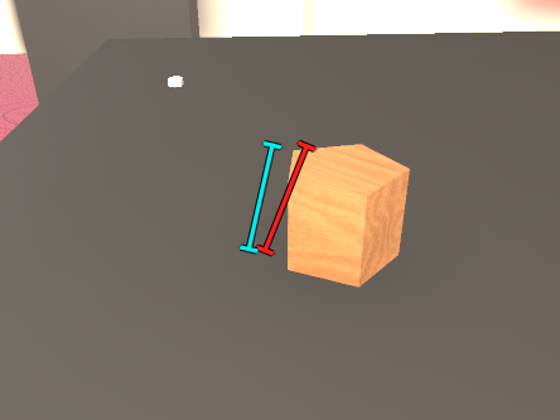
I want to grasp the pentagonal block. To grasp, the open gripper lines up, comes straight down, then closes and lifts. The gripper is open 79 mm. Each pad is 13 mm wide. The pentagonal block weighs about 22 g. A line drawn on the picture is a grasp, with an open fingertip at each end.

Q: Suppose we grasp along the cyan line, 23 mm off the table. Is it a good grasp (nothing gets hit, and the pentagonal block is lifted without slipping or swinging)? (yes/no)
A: no
